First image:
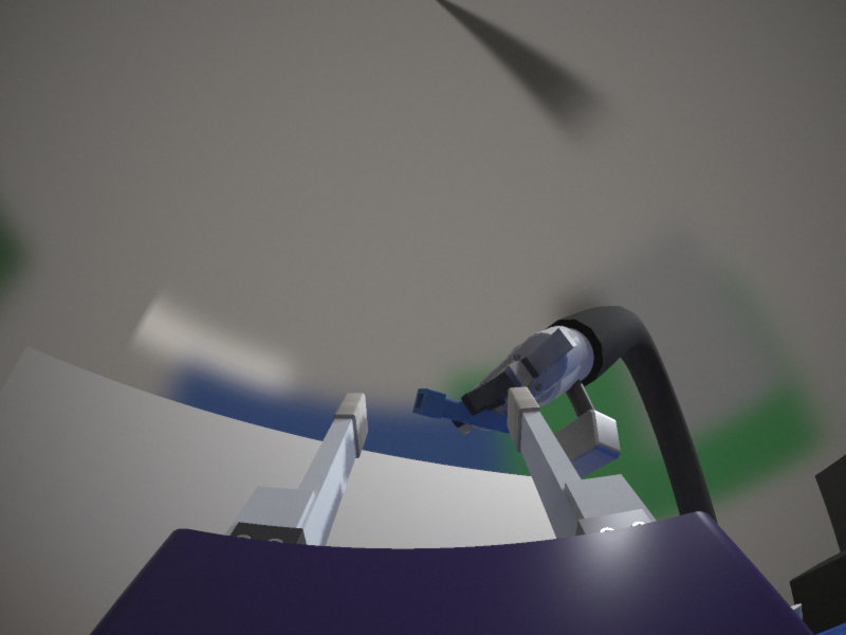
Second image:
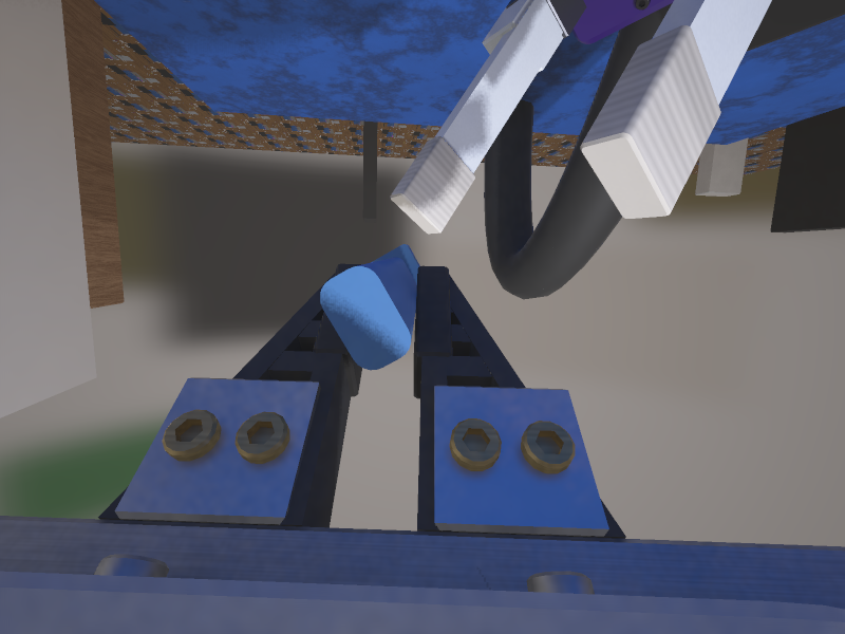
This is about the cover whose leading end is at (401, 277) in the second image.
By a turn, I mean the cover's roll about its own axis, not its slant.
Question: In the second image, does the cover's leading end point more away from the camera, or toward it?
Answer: Away
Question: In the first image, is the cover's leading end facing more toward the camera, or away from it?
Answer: Toward
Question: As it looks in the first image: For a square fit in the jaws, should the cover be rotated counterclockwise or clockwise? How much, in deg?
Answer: Counterclockwise, 31 degrees
